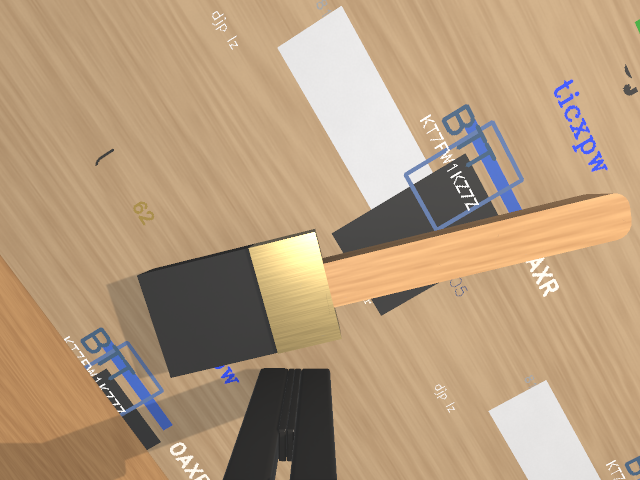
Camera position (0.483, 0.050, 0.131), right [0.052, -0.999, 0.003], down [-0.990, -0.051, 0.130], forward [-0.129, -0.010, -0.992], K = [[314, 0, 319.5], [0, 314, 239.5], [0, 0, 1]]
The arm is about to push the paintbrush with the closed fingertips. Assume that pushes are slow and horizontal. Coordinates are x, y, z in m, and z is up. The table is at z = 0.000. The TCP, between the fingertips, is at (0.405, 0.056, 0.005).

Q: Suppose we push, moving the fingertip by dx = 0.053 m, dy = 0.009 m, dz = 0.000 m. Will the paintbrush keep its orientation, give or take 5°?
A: No

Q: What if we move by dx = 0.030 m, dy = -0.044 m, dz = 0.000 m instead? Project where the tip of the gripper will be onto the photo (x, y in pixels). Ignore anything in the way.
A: (403, 318)
